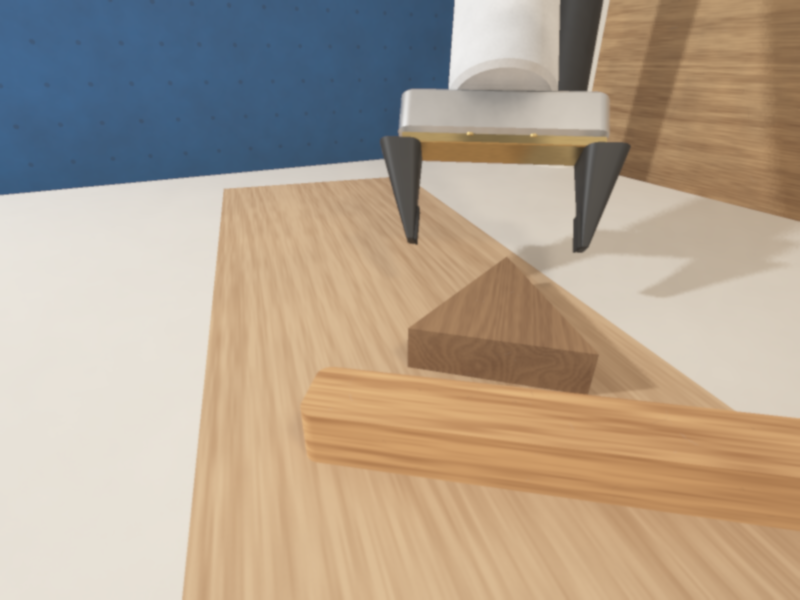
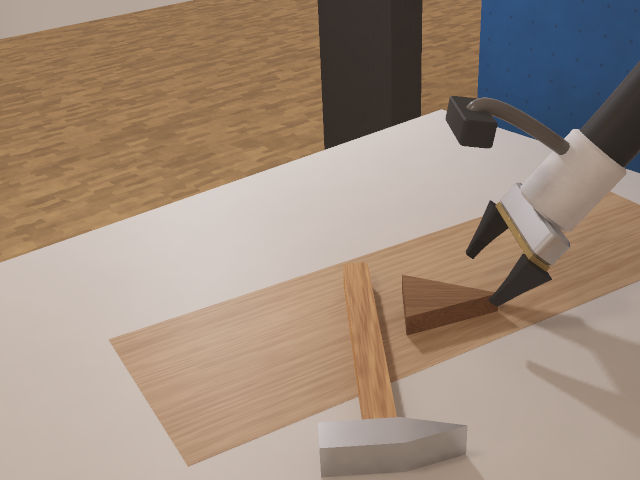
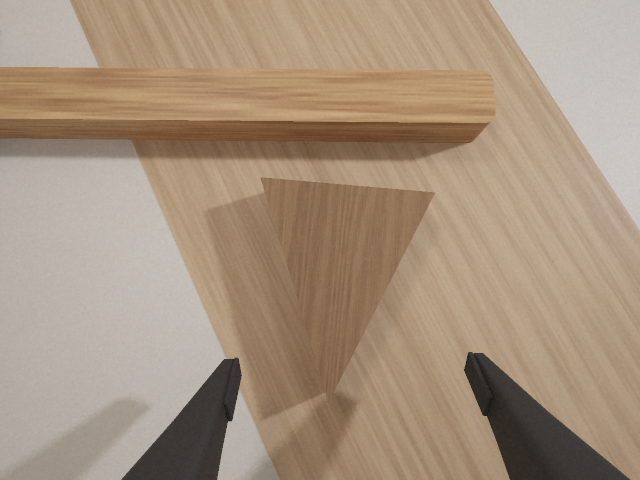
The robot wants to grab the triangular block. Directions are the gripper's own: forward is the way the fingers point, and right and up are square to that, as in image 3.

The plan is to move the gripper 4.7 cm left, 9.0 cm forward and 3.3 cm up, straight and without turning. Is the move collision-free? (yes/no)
no

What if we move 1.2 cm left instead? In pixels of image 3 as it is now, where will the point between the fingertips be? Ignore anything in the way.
(320, 364)
